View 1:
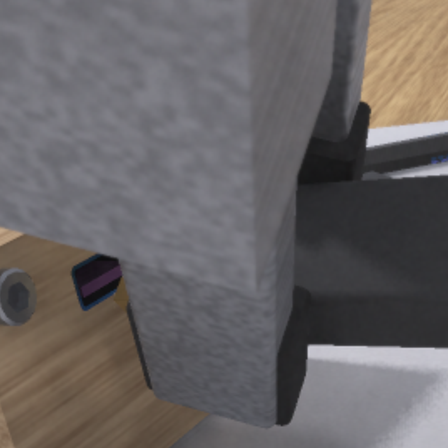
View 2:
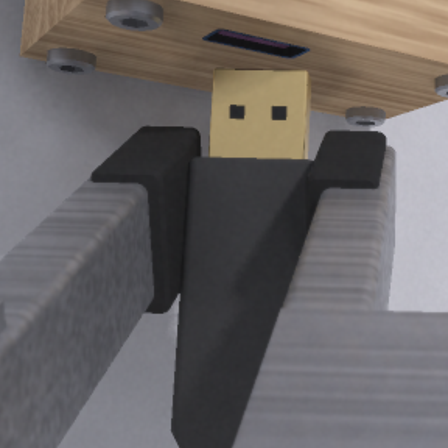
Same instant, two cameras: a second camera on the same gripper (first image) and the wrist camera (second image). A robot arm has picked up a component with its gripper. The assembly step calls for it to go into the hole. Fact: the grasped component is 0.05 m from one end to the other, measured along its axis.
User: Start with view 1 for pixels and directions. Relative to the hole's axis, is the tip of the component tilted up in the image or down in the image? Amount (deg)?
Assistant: 0.1 deg down

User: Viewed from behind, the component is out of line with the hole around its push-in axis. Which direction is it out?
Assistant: Counterclockwise

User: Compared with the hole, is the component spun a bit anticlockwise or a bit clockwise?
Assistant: anticlockwise

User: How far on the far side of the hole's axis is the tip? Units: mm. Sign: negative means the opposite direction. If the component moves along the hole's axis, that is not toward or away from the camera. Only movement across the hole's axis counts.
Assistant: 1.1

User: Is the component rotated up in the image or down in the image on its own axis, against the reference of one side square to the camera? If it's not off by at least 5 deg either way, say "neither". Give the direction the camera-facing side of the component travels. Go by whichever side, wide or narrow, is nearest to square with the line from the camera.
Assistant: Up

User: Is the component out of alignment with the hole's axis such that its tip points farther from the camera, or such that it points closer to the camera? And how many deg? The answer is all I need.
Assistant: 0.0 deg
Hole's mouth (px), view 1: (109, 271)
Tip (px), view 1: (138, 268)
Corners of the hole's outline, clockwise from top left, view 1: (73, 271), (134, 237), (143, 272), (83, 308)
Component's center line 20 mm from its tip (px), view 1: (275, 265)
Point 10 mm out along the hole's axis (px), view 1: (173, 270)
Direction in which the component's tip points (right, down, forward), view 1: [-0.85, -0.04, 0.53]
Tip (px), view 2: (263, 73)
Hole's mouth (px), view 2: (257, 44)
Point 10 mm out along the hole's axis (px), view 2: (252, 120)
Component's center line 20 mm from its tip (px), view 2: (255, 228)
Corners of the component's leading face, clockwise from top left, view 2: (213, 67), (307, 69), (311, 79), (220, 77)
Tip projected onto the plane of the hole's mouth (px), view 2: (264, 46)
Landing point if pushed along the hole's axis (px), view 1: (115, 268)
